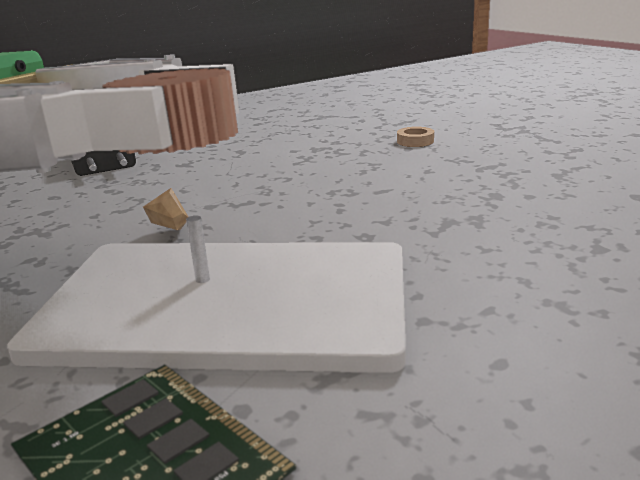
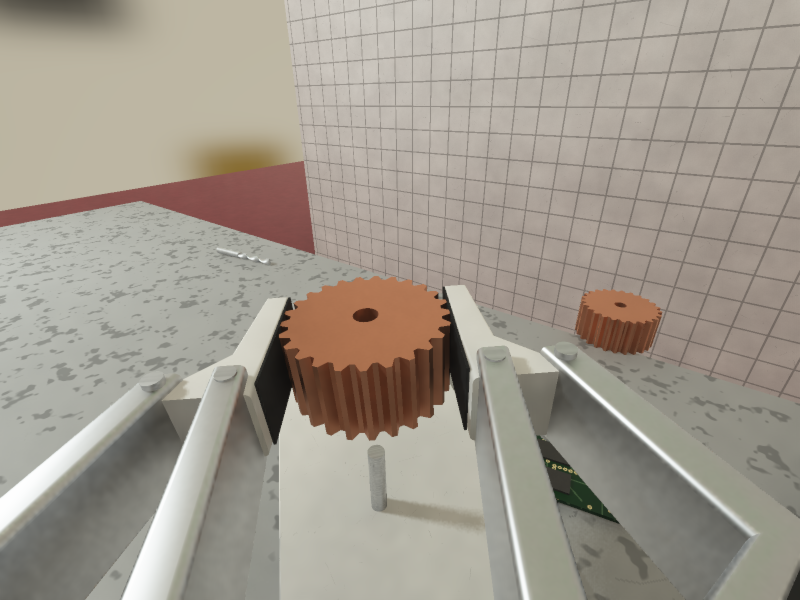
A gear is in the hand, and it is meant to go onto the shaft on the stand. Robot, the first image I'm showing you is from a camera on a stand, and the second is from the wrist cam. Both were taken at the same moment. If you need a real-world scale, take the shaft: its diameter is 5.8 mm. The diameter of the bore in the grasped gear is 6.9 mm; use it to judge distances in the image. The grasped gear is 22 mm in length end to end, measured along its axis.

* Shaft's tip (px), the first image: (193, 218)
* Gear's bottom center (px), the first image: (177, 138)
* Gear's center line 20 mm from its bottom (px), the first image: (168, 83)
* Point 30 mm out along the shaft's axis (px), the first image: (182, 144)
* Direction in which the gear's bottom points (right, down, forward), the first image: [0.08, 0.92, 0.37]
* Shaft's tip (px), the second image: (376, 451)
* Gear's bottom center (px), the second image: (372, 378)
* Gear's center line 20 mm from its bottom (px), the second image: (366, 321)
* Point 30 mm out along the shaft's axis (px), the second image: (371, 380)
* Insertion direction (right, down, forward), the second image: [0.01, 0.89, 0.46]
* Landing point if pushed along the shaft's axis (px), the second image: (377, 455)
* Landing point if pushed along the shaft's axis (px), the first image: (189, 218)

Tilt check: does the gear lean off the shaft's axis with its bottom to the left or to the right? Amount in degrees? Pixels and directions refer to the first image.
Right, 1°

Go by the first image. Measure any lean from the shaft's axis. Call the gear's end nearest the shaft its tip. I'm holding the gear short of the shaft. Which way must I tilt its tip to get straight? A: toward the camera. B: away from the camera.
B

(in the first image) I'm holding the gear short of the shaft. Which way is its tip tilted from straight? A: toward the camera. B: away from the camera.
A

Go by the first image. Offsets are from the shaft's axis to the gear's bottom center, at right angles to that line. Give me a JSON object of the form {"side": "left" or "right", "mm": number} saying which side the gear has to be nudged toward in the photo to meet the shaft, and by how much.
{"side": "right", "mm": 1.5}

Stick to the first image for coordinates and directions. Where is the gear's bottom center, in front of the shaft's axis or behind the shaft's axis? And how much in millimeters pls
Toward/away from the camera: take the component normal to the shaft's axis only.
Behind, 0.4 mm
